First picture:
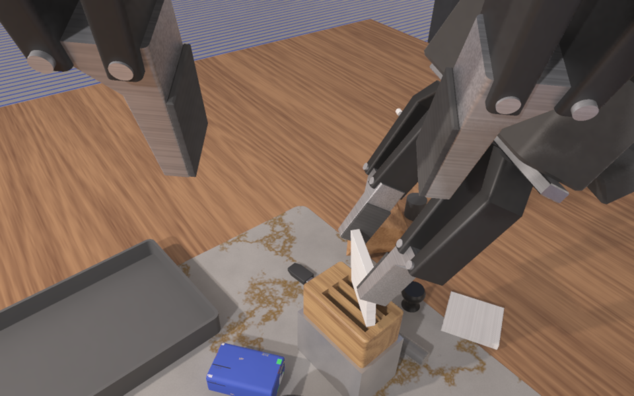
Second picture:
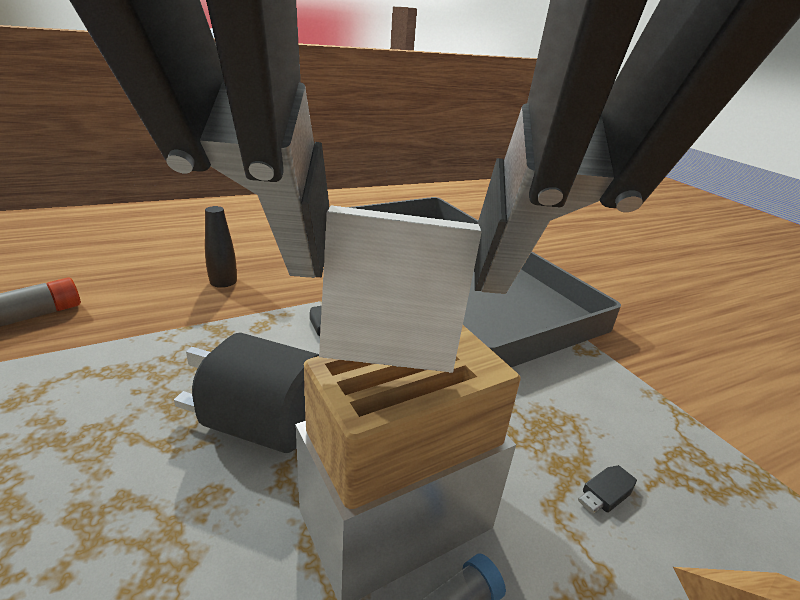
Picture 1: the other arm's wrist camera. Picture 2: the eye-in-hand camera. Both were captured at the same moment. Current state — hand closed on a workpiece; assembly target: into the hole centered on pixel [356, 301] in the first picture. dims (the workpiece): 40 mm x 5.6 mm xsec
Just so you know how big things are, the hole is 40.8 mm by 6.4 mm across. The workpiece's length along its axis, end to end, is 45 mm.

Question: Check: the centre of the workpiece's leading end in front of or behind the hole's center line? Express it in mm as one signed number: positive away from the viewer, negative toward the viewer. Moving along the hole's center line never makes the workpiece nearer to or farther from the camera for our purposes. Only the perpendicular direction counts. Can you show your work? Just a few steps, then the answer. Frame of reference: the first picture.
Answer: The first picture: lower end at (362, 301), hole at (356, 301)
The second picture: lower end at (386, 360), hole at (401, 370)
Let g be the gap along the axis, d the offset away from the first picture's camera, and s the offset to the right in the first picture
s ≈ 4.1 mm
In the first picture it looks 0.8 mm out along the axis: 0.63 g + 0.77 d - 0.01 s = 0.8
In the second picture it looks 2.6 mm out along the axis: 0.78 g - 0.2 d - 0.6 s = 2.6
Solving: g = 5.6 mm, d = -3.5 mm
Final answer: -3.5
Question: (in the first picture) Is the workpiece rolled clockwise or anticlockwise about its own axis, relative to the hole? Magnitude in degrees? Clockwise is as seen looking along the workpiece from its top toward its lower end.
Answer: 31 degrees clockwise
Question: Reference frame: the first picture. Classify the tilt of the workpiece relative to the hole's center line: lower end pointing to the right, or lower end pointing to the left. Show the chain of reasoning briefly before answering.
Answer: Lower end at (362, 301)
30 mm back along its center line: (362, 268)
If it were straight, that would be at (366, 269)
The difference has a component of 3.9 px to the left
At about 1.66 px/mm, that's 3.9 / 1.66 = 2.3 mm
Its top leans asin(2.3 / 30) = 4° that way, so its lower end points to the right
Final answer: Right
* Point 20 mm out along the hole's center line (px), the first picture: (358, 281)
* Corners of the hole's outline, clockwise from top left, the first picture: (331, 286), (338, 281), (382, 318), (375, 324)
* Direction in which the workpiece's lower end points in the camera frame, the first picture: [0.05, 0.80, 0.60]
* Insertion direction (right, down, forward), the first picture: [-0.02, 0.78, 0.63]
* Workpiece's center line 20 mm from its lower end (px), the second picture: (394, 301)
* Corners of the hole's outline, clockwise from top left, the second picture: (336, 382), (449, 348), (460, 359), (345, 395)
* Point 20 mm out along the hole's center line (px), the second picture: (406, 316)
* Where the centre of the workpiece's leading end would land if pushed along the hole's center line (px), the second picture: (385, 374)
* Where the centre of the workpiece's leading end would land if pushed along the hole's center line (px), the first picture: (361, 307)
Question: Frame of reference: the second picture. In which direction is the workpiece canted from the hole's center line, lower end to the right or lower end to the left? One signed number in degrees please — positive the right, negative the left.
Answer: -2
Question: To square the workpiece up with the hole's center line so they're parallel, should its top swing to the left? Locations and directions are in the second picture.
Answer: Yes
